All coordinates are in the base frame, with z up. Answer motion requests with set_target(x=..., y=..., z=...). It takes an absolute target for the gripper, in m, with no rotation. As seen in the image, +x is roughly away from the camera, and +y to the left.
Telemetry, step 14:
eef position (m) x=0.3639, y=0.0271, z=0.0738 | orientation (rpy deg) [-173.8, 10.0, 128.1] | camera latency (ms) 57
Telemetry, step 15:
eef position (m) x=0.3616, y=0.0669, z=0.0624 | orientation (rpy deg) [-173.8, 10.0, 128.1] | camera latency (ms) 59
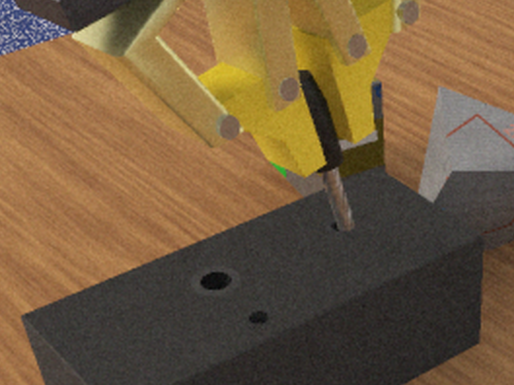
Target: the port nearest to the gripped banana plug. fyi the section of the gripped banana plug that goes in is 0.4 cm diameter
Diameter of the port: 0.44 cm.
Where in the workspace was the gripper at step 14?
x=0.3639, y=0.0271, z=0.0738
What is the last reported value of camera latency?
59 ms
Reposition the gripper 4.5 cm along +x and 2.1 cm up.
set_target(x=0.4066, y=0.0669, z=0.0834)
